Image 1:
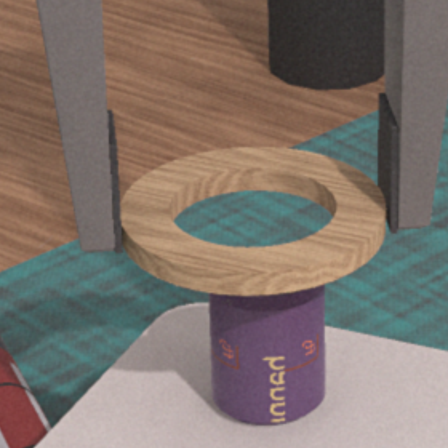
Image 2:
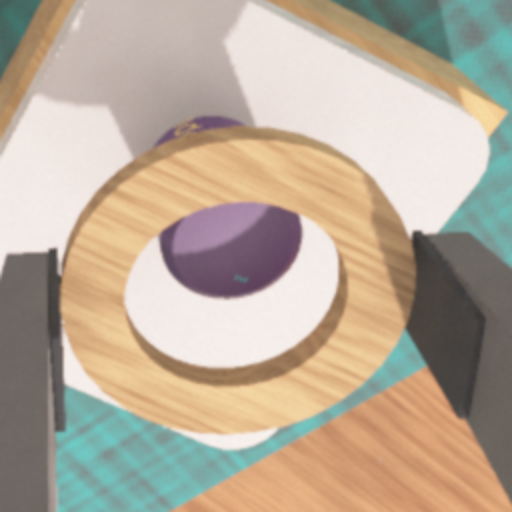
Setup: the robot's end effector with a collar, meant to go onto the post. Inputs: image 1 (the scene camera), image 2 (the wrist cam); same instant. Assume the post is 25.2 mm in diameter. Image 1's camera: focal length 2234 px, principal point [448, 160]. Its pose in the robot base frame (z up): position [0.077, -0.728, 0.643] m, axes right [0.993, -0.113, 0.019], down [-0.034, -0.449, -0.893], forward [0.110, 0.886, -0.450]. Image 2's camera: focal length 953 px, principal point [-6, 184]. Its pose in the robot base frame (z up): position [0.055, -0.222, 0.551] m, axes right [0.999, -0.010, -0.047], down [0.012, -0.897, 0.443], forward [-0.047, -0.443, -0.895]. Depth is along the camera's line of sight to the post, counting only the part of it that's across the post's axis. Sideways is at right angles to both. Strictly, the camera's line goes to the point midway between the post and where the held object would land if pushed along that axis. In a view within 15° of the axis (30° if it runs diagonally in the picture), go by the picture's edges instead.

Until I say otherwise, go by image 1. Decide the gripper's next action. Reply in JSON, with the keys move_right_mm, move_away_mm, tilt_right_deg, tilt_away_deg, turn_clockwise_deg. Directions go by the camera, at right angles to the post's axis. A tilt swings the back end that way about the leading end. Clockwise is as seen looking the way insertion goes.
{"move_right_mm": 2.5, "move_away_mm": 0.4, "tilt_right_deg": 0, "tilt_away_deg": 0, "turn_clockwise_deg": 0}
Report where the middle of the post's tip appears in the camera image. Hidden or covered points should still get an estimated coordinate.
[266, 273]
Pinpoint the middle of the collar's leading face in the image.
[253, 229]
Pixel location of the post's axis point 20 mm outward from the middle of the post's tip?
[264, 191]
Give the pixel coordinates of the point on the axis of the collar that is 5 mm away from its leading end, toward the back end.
[253, 208]
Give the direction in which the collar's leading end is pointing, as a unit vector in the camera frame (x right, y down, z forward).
[-0.02, 0.89, 0.45]
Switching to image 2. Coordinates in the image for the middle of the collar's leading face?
[229, 281]
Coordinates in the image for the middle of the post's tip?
[232, 245]
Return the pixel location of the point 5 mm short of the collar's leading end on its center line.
[234, 297]
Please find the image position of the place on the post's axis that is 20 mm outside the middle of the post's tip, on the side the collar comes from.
[255, 309]
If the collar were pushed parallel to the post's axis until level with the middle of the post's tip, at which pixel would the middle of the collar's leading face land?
[218, 247]
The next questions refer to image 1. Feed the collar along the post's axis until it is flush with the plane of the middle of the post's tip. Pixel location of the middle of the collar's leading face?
[254, 275]
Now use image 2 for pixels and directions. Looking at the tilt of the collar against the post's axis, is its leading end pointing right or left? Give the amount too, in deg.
0.1 deg right
